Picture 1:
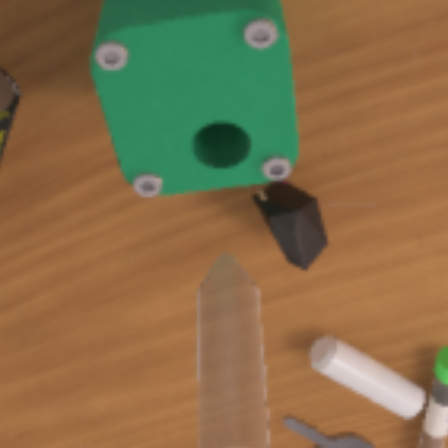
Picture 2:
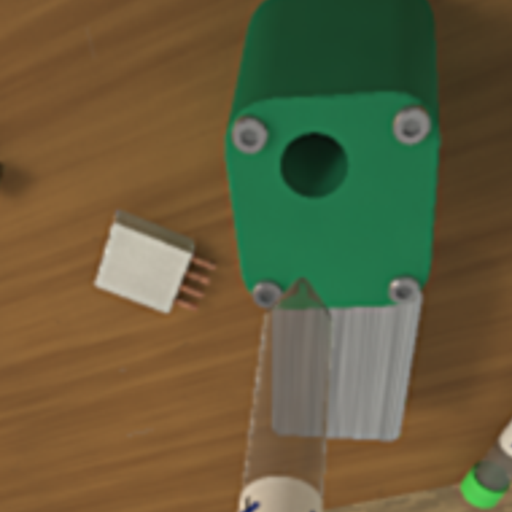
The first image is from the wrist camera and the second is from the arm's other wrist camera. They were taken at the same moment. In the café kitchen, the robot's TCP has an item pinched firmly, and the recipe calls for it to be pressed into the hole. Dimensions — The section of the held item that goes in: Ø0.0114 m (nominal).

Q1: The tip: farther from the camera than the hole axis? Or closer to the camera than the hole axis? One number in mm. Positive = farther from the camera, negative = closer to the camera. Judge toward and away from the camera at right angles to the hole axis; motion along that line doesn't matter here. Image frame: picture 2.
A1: -1
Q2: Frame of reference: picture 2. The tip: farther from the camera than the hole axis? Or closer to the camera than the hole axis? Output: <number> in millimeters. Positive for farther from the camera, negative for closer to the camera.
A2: -1
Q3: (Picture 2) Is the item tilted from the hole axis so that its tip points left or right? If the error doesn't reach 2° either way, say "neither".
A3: neither
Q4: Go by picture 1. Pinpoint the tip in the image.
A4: [226, 257]
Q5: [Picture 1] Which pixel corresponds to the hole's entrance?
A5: [221, 145]
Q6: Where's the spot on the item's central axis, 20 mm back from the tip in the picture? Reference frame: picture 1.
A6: [229, 335]
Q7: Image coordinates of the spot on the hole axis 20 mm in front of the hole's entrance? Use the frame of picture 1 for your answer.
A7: [223, 200]
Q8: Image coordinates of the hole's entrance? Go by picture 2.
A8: [314, 166]
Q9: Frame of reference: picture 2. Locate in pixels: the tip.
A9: [302, 285]
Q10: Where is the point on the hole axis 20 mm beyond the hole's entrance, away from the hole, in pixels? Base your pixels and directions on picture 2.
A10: [307, 228]
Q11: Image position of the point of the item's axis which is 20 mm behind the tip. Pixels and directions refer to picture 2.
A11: [294, 366]
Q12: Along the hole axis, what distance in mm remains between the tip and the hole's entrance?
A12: 37 mm
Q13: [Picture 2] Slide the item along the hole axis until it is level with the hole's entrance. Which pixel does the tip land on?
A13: [314, 162]
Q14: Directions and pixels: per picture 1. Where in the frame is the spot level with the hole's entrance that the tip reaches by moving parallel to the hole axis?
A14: [221, 148]
